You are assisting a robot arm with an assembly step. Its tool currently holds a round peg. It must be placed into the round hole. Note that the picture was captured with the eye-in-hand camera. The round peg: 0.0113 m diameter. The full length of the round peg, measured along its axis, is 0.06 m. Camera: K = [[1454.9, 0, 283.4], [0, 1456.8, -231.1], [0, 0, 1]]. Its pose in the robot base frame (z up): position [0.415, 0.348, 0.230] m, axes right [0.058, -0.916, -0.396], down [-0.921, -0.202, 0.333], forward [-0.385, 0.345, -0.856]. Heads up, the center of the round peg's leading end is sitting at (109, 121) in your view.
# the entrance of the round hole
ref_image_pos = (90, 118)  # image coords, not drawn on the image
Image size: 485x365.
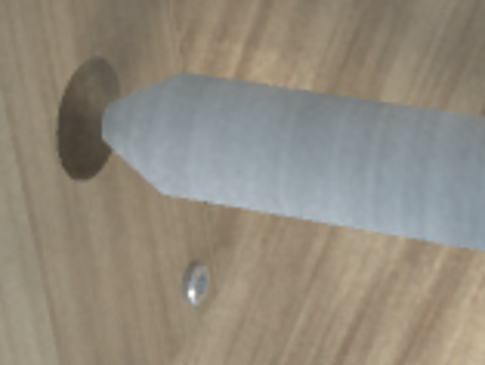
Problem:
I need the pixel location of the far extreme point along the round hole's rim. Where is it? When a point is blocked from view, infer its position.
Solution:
(120, 123)

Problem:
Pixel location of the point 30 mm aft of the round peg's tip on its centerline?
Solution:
(419, 172)

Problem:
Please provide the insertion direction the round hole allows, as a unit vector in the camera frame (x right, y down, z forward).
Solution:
[-0.91, -0.02, 0.41]

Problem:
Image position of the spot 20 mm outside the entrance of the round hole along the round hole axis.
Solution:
(279, 144)

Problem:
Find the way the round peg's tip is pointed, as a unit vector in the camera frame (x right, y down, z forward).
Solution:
[-0.95, -0.08, 0.29]

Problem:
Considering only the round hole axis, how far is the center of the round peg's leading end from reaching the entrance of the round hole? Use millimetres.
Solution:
2.6 mm

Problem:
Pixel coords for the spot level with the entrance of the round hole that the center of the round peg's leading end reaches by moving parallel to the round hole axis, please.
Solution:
(86, 118)

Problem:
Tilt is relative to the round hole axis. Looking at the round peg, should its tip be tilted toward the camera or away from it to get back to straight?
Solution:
away

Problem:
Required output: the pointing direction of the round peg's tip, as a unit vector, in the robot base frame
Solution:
[-0.09, 0.99, 0.10]

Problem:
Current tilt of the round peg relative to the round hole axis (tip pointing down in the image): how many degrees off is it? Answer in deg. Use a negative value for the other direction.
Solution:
-1

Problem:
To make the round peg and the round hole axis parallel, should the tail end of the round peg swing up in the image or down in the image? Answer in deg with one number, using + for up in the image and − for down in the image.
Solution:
1

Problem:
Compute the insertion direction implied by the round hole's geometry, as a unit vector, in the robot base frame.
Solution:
[-0.20, 0.98, 0.00]

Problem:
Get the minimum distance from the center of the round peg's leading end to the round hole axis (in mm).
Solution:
0.7 mm
